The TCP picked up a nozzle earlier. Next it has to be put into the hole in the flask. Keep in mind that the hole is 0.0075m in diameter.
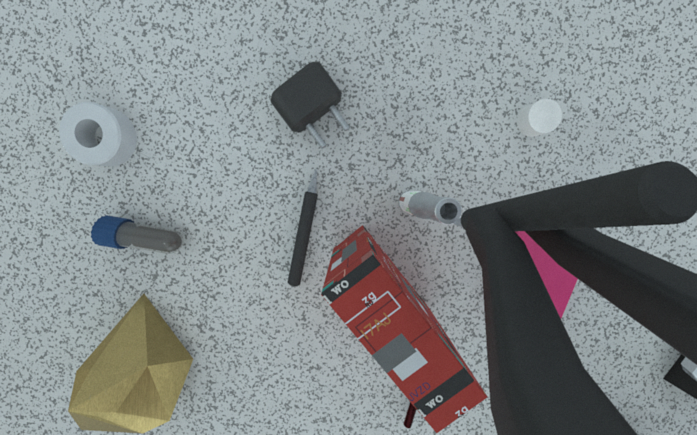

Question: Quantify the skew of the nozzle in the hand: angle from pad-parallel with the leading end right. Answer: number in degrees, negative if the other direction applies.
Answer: -2
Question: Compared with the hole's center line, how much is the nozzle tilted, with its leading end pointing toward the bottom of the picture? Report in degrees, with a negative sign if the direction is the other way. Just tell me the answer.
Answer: 10
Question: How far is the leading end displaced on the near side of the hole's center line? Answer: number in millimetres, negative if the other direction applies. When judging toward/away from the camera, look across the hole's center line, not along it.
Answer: -3.9
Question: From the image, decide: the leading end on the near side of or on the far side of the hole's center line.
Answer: Far side
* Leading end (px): (455, 223)
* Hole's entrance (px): (448, 211)
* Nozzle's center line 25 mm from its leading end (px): (483, 219)
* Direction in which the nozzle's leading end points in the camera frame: [-0.01, 0.07, 1.00]
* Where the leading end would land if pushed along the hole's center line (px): (454, 223)
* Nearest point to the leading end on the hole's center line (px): (449, 211)
